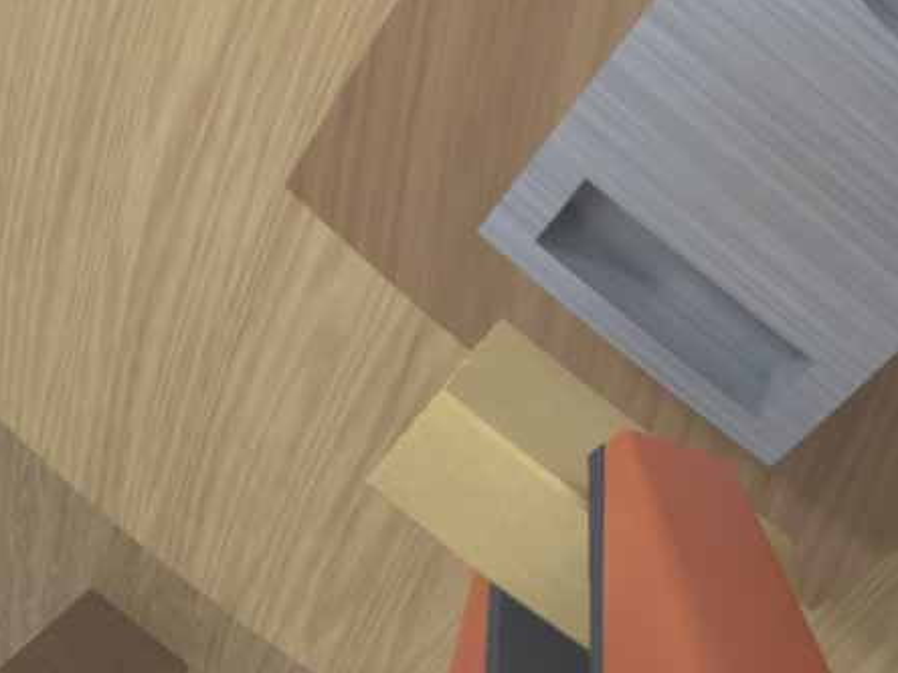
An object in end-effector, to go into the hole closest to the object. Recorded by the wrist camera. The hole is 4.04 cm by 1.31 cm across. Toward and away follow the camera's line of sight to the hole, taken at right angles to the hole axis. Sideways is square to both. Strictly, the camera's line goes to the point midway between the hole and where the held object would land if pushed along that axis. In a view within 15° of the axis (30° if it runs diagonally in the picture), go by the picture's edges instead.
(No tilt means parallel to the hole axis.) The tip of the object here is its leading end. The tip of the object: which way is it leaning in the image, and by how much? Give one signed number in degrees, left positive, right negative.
5°

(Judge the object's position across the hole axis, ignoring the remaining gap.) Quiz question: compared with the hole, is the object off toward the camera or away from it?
Away from it

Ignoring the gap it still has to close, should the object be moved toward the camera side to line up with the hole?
Yes

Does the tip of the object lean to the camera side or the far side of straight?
It leans to the far side, by 16°.

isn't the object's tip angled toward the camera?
no

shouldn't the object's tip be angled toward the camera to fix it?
yes

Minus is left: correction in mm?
-3.4 mm
